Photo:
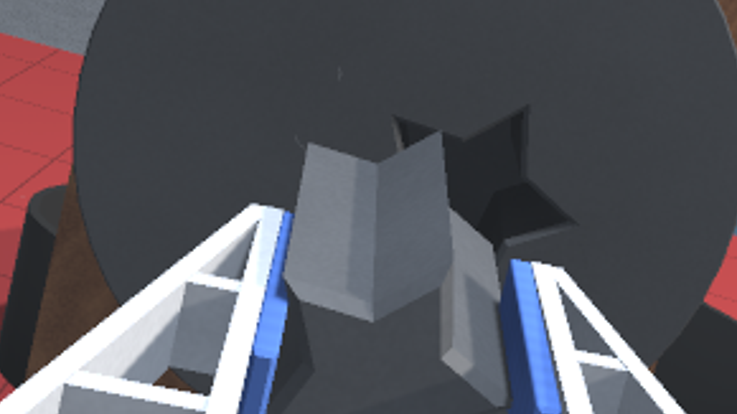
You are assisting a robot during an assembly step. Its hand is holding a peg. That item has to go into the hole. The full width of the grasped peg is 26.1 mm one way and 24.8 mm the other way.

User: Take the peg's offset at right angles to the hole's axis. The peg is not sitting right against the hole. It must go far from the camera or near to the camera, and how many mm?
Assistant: Far from the camera, by 4 mm.
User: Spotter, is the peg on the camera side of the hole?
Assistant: Yes
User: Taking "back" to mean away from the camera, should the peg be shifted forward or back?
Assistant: back
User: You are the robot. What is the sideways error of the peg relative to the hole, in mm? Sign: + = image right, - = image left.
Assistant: -11 mm
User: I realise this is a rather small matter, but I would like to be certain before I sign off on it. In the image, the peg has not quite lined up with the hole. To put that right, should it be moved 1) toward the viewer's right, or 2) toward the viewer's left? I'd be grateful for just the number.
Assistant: 1
